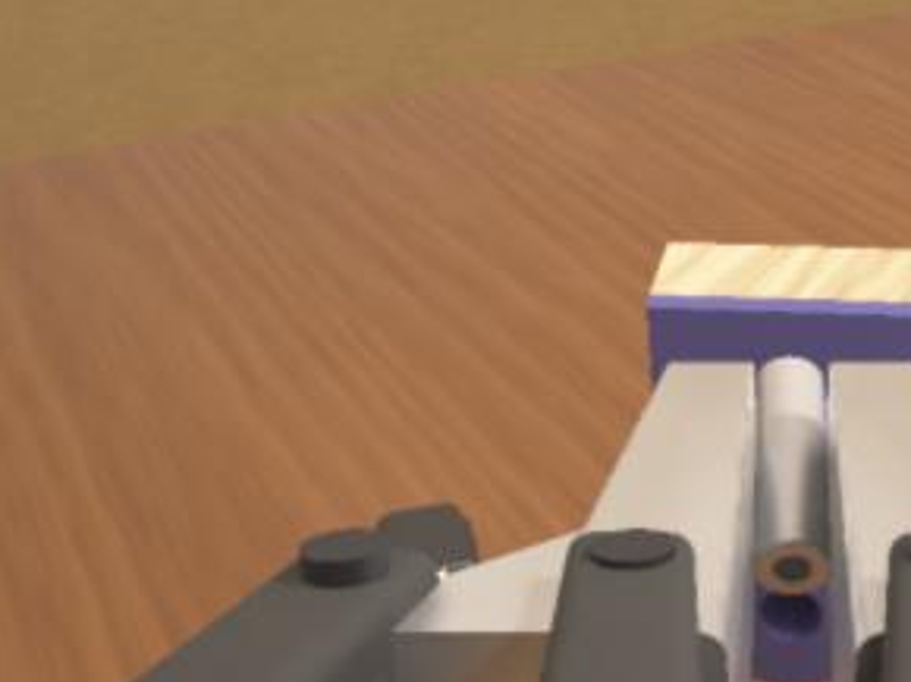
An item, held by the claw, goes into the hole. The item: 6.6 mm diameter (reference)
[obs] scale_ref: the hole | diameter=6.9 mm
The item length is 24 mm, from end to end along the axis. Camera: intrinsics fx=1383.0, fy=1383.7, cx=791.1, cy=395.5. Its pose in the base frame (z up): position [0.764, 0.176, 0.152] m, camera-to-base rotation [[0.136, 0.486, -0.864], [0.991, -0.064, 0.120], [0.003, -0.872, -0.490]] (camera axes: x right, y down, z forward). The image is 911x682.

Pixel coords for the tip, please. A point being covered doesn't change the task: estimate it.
(789, 384)
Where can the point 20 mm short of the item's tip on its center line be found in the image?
(792, 535)
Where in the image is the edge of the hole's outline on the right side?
(822, 619)
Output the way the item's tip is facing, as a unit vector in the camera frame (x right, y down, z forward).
[-0.01, -0.64, 0.77]
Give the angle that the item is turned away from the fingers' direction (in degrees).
24 degrees
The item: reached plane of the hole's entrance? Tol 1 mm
Yes
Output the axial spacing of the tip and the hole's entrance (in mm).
0.8 mm
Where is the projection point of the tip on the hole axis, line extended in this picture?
(789, 620)
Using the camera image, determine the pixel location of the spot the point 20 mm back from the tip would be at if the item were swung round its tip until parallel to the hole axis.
(772, 500)
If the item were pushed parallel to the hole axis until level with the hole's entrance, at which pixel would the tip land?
(789, 380)
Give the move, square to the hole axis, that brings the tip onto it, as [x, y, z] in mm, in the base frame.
[0.0, 0.1, -28.4]
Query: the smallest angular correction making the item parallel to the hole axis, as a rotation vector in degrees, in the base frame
[-2, -11, -5]
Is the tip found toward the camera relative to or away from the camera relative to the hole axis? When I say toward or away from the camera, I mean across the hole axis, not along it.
Toward
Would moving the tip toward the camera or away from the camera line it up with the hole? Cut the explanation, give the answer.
Away
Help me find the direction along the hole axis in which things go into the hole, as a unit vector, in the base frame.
[-0.98, 0.20, 0.00]
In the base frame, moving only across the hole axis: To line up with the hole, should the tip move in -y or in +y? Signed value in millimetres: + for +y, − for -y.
0.1
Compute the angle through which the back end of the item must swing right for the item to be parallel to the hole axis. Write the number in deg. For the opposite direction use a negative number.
-6
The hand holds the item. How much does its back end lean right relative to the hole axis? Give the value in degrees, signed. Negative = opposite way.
6
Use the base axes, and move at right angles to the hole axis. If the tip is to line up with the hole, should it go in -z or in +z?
-z
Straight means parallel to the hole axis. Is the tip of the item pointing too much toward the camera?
Yes
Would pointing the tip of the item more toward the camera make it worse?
Yes
